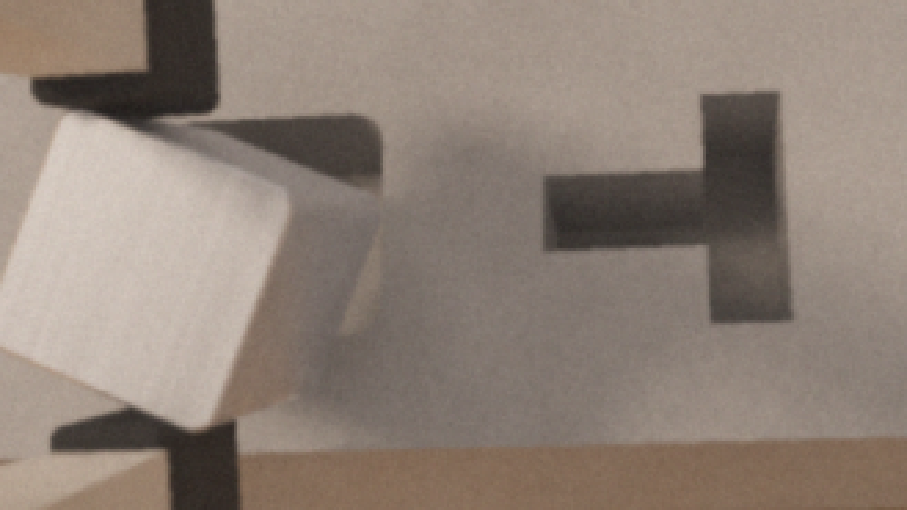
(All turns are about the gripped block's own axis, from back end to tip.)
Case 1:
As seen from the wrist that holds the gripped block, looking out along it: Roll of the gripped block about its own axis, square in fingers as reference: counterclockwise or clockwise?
clockwise
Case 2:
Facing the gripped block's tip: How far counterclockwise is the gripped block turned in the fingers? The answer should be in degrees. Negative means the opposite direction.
+25
